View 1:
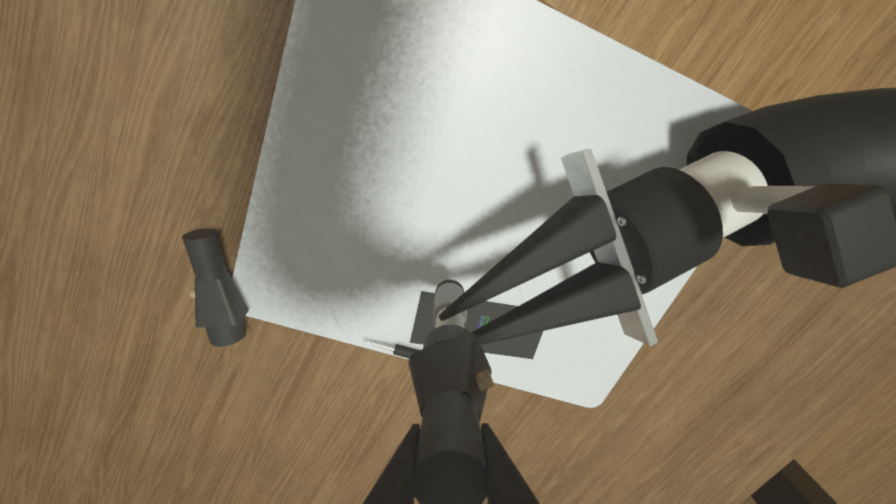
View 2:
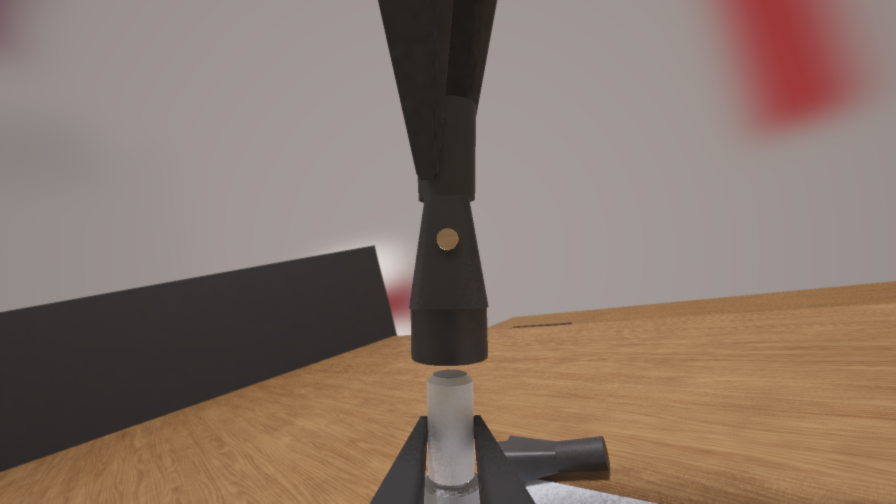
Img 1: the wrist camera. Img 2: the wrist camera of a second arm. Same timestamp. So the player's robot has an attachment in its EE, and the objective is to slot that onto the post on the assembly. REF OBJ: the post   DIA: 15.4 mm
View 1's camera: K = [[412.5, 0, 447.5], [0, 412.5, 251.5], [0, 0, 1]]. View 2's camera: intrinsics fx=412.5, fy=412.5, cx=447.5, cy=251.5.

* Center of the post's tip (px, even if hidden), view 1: (449, 344)
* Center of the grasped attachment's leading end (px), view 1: (449, 349)
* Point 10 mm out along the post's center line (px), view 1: (450, 353)
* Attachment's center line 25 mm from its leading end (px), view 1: (450, 375)
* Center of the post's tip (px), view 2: (449, 373)
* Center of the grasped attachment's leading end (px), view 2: (449, 357)
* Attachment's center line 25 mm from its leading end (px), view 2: (448, 282)
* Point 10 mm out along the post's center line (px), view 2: (449, 343)
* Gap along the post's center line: 5.5 mm
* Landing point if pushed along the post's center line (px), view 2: (449, 373)
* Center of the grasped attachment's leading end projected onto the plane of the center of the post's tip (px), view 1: (449, 344)
